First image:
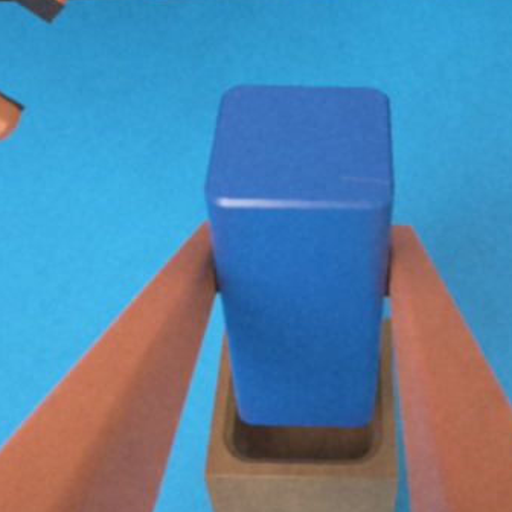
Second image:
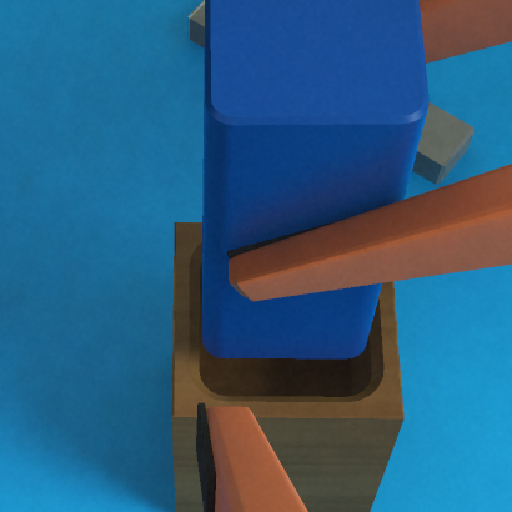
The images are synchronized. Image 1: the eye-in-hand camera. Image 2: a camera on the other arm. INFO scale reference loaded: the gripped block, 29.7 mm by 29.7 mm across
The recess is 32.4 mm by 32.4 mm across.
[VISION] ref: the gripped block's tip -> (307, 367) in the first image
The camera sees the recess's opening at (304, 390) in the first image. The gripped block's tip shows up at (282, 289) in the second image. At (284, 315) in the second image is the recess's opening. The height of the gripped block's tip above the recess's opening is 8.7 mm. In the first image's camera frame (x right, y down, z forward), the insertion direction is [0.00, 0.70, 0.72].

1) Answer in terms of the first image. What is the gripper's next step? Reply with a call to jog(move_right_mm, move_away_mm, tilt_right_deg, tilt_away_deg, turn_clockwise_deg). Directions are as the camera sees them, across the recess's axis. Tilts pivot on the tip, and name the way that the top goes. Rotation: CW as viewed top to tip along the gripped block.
jog(-0.9, -0.8, 0, 0, 0)
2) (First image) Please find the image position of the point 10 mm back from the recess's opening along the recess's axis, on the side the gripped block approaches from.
(303, 367)
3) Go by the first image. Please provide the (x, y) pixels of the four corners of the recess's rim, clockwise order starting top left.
(243, 331), (372, 333), (374, 456), (228, 454)
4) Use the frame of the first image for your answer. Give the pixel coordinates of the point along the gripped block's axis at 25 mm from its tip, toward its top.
(306, 302)
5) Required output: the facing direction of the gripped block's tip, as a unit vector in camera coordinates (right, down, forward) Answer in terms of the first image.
[-0.01, 0.70, 0.72]
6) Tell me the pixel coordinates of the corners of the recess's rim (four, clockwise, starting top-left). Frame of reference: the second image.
(199, 242), (365, 242), (374, 392), (199, 391)
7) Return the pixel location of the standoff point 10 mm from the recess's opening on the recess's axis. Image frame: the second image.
(287, 289)
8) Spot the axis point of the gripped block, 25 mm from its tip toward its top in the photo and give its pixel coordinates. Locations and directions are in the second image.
(291, 215)
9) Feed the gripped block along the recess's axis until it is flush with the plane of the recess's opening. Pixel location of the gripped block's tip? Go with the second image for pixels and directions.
(279, 311)
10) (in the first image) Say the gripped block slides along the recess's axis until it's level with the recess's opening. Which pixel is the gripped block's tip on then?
(308, 386)
